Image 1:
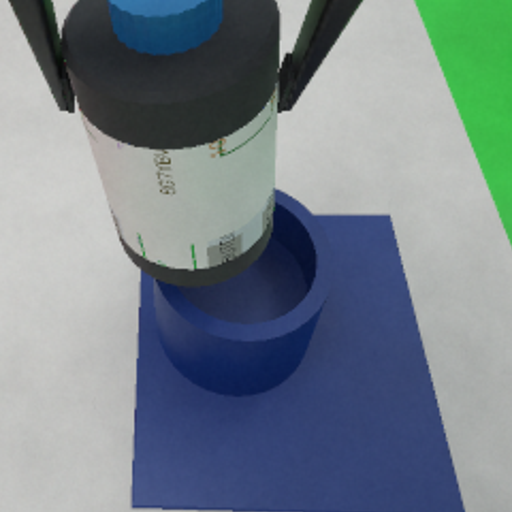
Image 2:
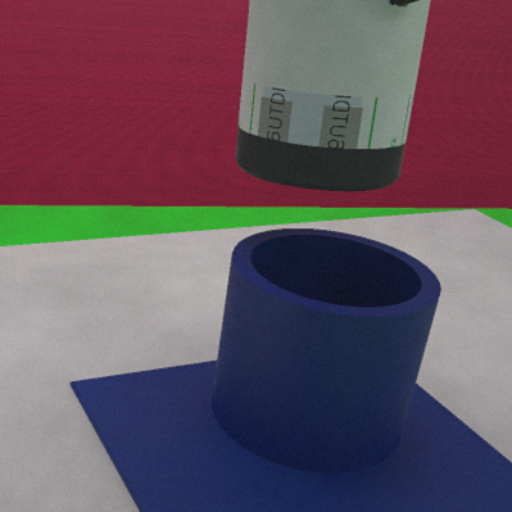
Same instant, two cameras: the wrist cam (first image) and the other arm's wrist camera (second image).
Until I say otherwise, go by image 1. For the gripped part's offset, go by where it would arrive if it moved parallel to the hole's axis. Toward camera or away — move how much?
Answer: 4 mm away from the camera.

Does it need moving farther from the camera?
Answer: Yes.

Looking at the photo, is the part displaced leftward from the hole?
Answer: Yes

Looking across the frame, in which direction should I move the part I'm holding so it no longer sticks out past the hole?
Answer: To the right.

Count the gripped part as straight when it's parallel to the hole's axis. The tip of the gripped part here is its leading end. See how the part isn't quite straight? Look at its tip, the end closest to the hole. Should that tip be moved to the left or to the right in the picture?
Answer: Left

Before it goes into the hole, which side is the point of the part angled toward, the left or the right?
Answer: It's angled toward the right.

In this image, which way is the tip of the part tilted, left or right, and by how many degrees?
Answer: Right, 5 degrees
